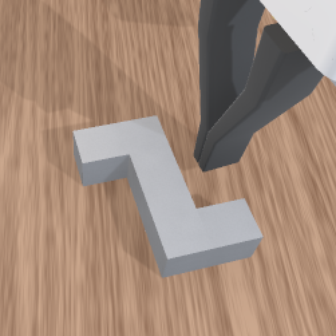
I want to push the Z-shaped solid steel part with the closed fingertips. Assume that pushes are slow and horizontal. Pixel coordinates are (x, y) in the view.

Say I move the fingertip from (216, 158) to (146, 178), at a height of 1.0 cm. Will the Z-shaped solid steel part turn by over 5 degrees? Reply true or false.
true
